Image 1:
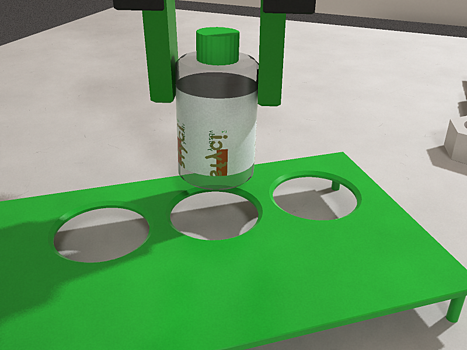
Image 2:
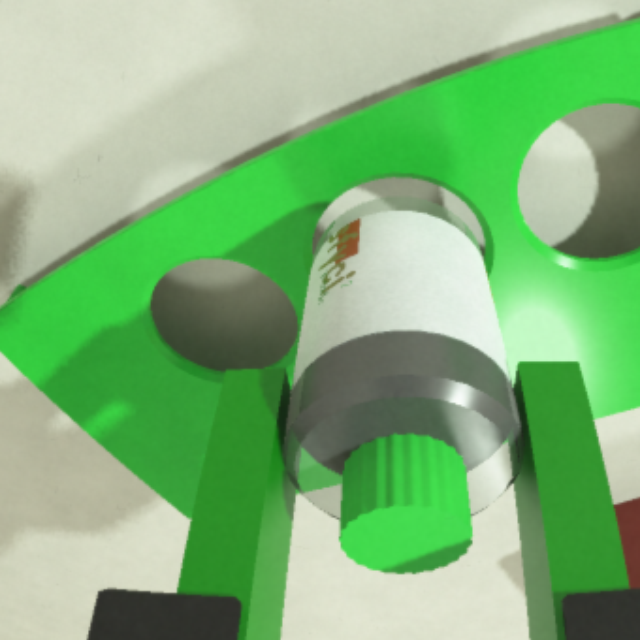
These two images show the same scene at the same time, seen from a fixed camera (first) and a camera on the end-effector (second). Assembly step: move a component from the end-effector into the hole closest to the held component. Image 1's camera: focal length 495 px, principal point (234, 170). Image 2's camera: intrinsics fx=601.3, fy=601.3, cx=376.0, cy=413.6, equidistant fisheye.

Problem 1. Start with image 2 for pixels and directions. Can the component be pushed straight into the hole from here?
Not yet. Swing the component's rear end 2° farther from the camera, pivoting on its leading end. Shift the component 0.0084 m farther from the camera. Then push it straight in.
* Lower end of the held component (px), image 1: (215, 173)
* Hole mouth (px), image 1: (214, 210)
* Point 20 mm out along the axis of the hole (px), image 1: (213, 175)
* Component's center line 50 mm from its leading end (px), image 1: (217, 73)
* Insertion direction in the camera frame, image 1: [-0.01, 0.87, 0.50]
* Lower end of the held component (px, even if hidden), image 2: (397, 267)
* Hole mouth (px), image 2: (398, 258)
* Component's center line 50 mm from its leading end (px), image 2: (403, 442)
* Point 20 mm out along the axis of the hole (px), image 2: (398, 308)
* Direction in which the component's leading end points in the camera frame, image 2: [0.01, -0.73, 0.69]
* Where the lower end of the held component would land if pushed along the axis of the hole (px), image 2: (397, 229)
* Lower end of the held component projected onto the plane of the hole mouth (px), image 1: (216, 200)
